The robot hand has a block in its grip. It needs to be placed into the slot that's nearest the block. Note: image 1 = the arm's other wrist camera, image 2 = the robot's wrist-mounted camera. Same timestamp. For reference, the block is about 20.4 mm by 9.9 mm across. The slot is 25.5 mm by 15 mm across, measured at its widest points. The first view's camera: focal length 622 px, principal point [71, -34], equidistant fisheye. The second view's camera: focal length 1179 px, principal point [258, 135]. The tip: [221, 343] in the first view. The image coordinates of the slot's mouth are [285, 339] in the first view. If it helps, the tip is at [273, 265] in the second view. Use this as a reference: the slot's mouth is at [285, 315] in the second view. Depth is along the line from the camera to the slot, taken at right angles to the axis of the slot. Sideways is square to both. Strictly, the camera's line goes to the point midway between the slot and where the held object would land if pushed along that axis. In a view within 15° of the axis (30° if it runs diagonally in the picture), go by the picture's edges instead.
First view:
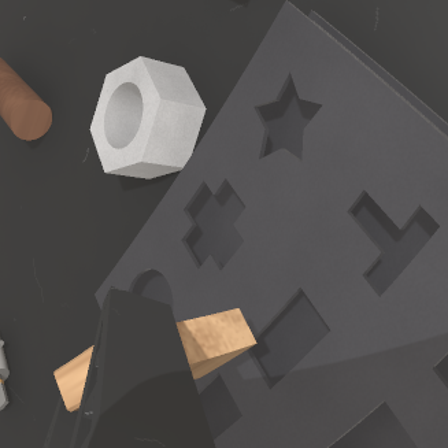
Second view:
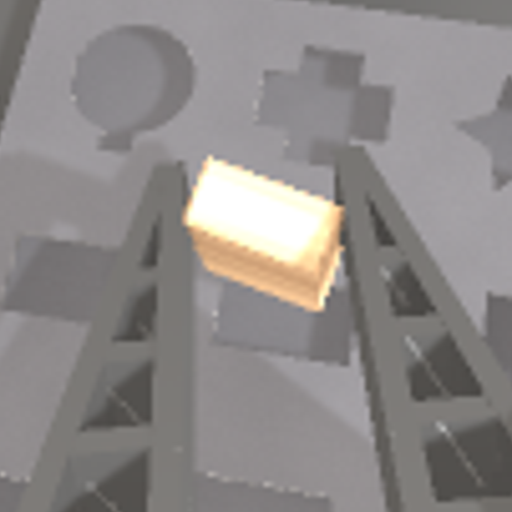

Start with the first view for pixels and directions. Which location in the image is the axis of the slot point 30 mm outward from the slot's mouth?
[197, 350]

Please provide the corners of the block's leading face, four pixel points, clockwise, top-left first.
[189, 345], [239, 311], [255, 341], [203, 373]

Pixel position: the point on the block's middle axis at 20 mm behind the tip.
[162, 359]

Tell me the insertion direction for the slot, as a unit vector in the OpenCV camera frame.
[0.86, 0.29, 0.42]

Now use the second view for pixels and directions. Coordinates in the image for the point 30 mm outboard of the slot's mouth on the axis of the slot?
[282, 261]

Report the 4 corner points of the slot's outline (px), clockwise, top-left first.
[225, 266], [360, 288], [348, 366], [209, 343]

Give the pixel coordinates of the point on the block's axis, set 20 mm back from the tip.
[268, 243]

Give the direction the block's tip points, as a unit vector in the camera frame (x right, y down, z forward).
[0.05, 0.28, 0.96]

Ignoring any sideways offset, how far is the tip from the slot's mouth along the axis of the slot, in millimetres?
19 mm

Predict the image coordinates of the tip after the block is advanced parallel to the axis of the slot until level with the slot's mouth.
[276, 299]

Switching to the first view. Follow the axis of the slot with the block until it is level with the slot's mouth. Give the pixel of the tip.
[275, 337]

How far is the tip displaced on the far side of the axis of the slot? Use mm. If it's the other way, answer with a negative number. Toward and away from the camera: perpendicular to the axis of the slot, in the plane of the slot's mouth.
3

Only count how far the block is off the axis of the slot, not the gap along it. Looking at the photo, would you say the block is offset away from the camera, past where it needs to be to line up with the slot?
Yes

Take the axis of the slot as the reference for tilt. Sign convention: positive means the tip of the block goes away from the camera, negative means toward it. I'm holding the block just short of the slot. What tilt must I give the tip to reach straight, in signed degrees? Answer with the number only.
-6

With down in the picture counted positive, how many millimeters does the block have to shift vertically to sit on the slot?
1 mm

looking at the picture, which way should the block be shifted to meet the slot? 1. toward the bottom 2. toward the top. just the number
1

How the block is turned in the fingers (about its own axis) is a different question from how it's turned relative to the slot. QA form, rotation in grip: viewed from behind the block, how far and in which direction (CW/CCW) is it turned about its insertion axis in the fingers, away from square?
27° CW

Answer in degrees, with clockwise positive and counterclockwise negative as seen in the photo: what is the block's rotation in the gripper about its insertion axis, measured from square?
+27°

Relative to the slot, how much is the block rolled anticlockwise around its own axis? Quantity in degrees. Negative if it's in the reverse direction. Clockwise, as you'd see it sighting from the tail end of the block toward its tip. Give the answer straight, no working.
-12

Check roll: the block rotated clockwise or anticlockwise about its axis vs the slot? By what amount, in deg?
12 deg clockwise

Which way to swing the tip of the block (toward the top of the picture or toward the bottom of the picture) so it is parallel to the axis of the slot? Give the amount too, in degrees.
7 deg down

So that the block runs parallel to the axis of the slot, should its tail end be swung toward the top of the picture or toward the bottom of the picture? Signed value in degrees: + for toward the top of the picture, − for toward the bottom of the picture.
7

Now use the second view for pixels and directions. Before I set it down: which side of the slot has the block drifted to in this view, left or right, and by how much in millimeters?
Left, 2 millimeters
